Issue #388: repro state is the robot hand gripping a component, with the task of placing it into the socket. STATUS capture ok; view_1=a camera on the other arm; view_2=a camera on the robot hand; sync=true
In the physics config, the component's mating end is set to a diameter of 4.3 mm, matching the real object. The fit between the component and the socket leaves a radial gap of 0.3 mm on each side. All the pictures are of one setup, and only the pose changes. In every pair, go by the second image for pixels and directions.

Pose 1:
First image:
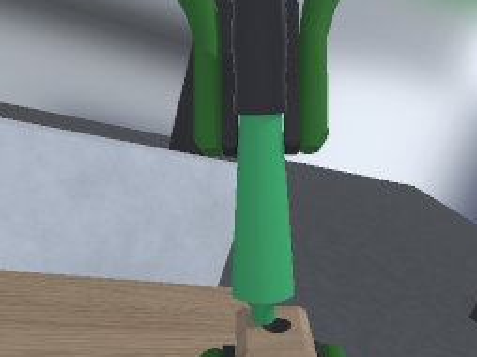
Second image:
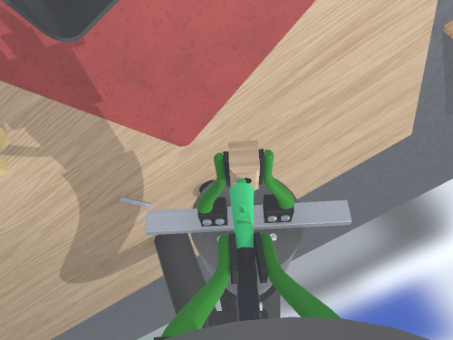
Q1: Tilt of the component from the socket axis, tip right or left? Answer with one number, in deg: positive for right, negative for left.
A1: -0.3
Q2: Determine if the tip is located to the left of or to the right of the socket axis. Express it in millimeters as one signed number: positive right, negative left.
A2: -2.3
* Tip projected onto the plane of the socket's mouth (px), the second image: x=240, y=180
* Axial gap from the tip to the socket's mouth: 0.3 mm

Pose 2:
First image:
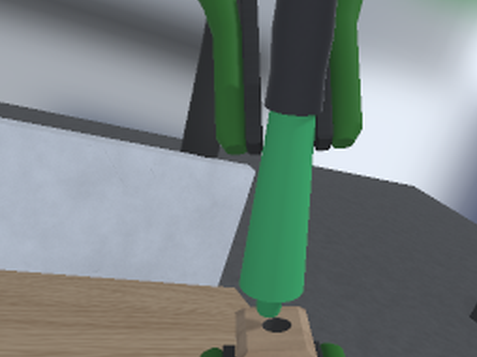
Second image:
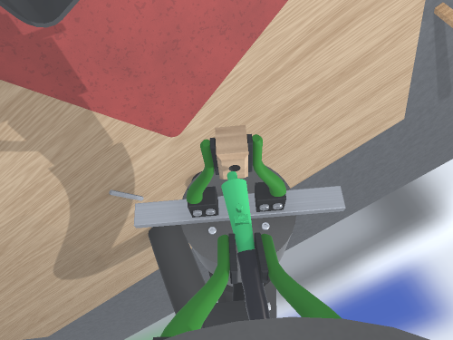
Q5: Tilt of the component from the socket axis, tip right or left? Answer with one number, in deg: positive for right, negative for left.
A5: -5.8
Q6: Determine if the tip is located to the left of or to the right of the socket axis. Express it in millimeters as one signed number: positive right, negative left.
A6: -1.5
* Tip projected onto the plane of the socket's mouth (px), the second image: x=231, y=168
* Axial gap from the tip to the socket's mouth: 2.6 mm

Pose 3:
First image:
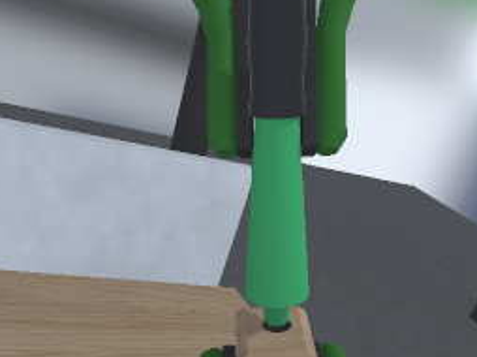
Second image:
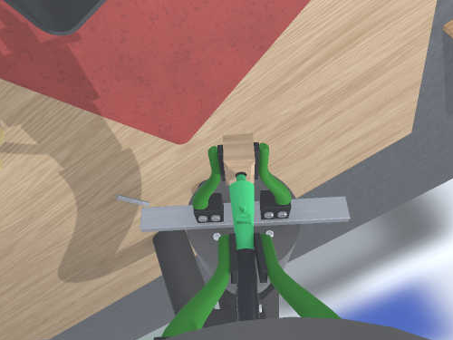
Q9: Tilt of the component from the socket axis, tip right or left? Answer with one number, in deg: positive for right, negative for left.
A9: 0.0
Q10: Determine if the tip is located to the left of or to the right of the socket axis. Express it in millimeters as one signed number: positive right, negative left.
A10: 0.0
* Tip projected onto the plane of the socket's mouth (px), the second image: x=240, y=175
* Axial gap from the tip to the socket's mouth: 0.8 mm

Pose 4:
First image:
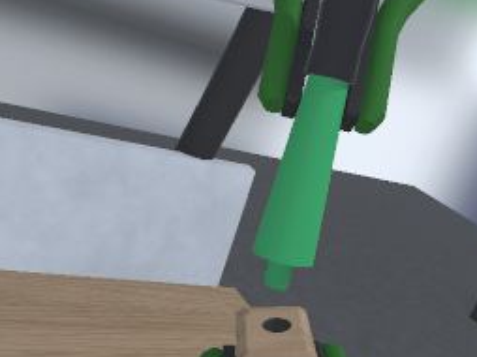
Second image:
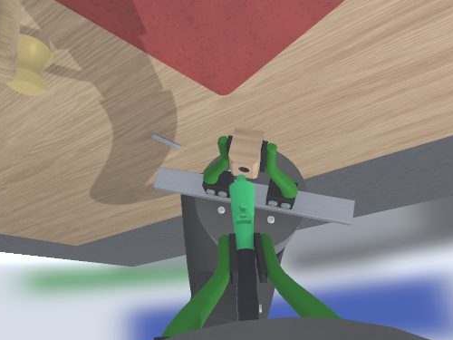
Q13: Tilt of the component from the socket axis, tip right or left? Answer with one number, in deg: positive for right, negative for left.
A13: -13.6
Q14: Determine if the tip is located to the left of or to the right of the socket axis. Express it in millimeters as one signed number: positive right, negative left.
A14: -0.5
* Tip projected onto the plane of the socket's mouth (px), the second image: x=243, y=165
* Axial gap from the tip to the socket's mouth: 5.5 mm

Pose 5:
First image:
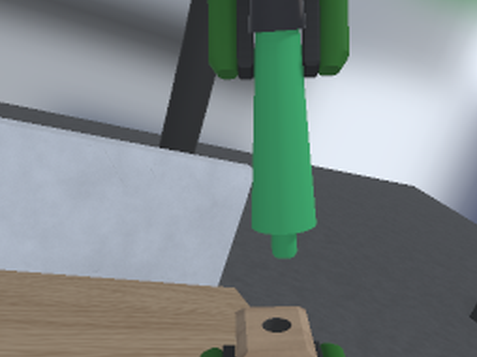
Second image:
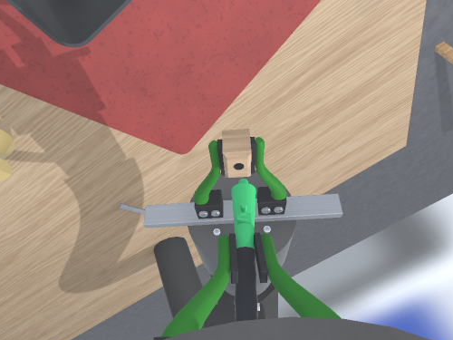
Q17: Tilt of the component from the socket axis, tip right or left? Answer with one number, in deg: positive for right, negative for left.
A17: 1.9
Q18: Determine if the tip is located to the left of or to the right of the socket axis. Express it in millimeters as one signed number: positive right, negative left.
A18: 1.7
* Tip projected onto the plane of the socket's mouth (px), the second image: x=242, y=161
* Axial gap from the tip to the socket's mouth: 11.6 mm
